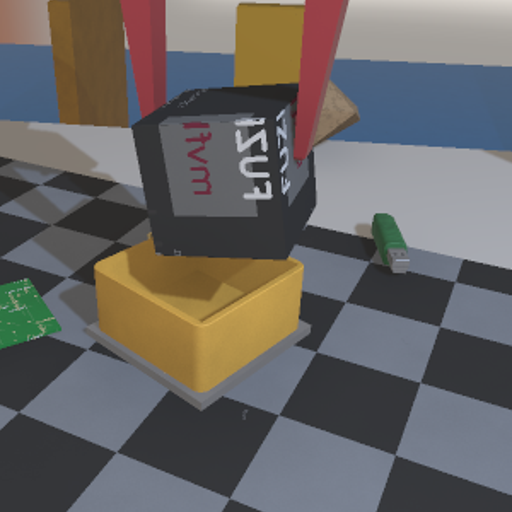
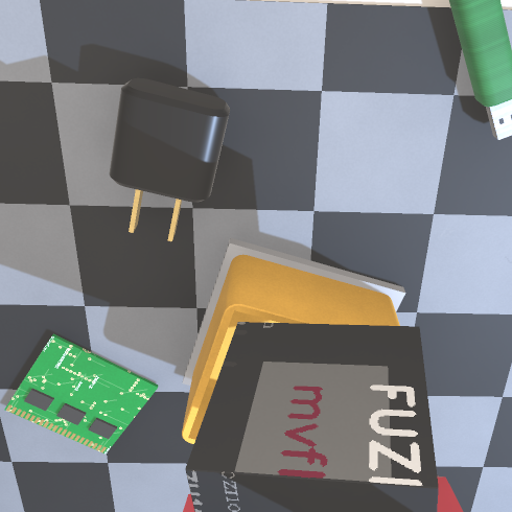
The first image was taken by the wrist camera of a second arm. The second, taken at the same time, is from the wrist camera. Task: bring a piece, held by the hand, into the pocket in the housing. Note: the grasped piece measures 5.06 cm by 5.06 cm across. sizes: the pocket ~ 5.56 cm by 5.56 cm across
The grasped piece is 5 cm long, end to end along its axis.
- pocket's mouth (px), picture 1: [199, 264]
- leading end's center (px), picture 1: [240, 228]
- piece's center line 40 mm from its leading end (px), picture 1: [227, 129]
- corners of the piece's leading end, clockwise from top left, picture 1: [203, 203], [317, 204], [286, 260], [156, 255]
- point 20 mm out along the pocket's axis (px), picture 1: [199, 218]
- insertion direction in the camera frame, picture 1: [-0.01, 0.86, 0.51]
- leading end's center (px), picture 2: [330, 392]
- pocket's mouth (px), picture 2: [291, 398]
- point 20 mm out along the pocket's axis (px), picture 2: [293, 448]
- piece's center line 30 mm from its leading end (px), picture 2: [321, 479]
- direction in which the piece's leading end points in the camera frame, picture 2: [0.14, -0.43, 0.89]
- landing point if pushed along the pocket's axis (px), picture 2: [326, 365]
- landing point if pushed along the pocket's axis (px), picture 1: [238, 255]
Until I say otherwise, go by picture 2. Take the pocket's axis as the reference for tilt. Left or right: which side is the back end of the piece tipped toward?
Left
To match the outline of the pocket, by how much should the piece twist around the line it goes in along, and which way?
Clockwise, 23.2°.
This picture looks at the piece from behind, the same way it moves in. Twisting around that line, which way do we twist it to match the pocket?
Clockwise.
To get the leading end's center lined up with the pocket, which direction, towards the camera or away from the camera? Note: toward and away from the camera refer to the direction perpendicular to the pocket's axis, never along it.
away
